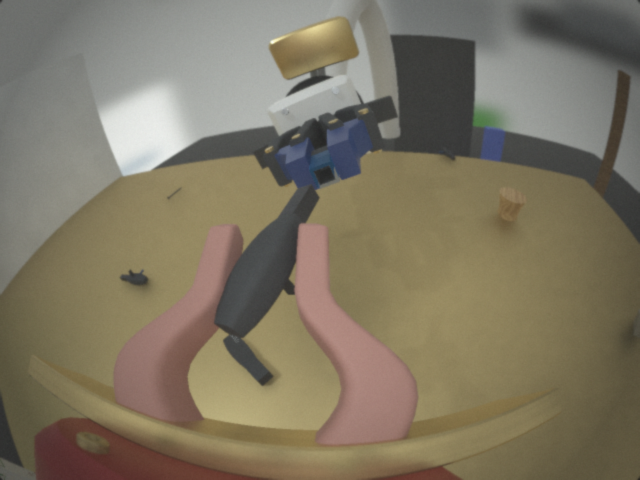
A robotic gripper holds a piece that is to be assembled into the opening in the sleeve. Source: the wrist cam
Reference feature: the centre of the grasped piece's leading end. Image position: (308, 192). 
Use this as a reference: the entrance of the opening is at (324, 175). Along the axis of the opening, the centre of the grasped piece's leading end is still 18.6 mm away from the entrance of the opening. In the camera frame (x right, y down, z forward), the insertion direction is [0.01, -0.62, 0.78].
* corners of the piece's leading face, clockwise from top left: (297, 187), (311, 183), (320, 197), (306, 201)
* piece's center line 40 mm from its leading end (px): (243, 302)
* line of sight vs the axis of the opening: 24°
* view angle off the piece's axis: 42°
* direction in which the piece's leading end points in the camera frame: [0.32, -0.70, 0.64]
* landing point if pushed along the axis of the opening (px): (311, 169)
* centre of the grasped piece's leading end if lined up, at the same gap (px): (324, 199)
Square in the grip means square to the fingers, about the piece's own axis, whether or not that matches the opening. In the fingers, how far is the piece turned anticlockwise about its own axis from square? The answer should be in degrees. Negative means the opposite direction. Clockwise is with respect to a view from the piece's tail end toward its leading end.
30
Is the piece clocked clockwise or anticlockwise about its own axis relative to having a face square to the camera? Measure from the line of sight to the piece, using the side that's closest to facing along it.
clockwise
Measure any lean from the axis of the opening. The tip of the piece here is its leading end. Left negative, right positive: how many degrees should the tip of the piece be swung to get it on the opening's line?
-18°
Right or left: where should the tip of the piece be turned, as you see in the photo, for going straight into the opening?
left
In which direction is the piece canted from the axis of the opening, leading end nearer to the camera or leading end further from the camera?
nearer
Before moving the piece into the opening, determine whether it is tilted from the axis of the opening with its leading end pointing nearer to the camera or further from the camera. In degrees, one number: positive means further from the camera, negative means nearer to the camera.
-10
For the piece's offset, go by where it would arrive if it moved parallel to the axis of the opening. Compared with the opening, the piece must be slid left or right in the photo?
Right
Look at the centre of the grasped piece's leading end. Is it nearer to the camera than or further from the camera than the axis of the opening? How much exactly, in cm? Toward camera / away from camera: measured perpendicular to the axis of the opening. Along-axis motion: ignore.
nearer, 0.2 cm
